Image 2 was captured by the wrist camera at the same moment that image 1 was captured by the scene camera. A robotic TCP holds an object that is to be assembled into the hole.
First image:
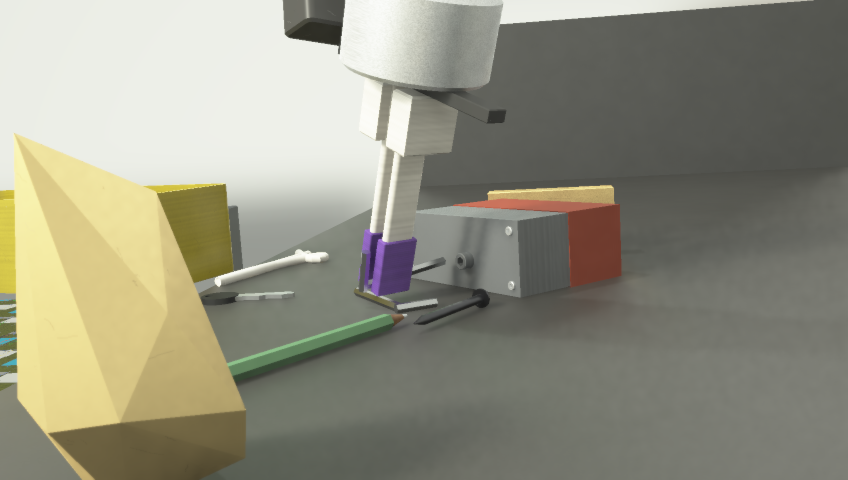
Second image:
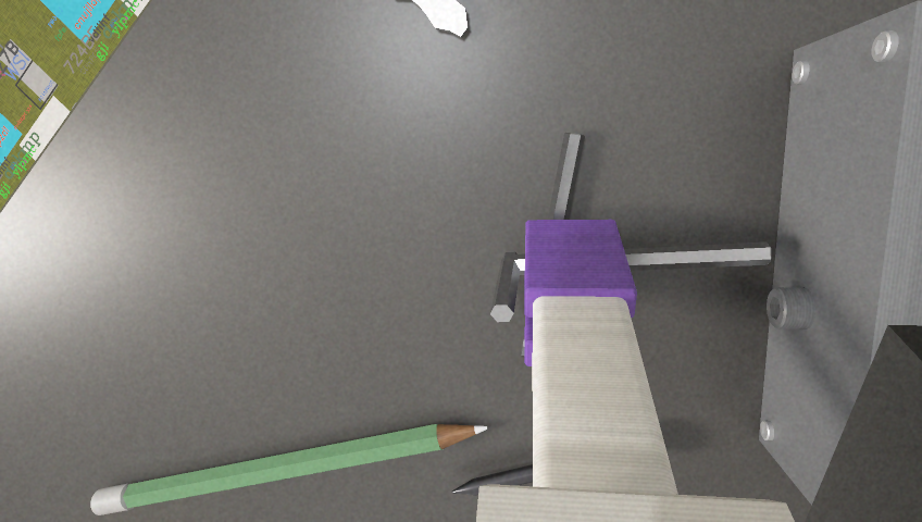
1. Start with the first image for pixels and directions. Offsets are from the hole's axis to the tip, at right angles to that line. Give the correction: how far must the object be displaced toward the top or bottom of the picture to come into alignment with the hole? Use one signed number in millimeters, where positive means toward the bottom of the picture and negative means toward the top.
+2.1 mm
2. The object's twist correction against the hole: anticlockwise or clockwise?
The twist correction is anticlockwise.
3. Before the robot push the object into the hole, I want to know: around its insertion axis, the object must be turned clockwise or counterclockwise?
Counterclockwise
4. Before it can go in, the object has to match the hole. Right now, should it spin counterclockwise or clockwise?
counterclockwise
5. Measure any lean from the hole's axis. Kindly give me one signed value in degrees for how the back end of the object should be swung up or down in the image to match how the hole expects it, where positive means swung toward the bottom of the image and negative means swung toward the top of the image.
-6°
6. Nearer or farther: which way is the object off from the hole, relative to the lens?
Farther
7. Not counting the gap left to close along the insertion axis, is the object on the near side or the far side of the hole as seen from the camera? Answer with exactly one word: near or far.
far
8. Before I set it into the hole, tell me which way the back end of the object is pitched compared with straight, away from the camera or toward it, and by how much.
Toward the camera by 3°
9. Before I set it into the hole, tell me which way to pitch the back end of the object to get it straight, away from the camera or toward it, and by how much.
Away from the camera by 3°
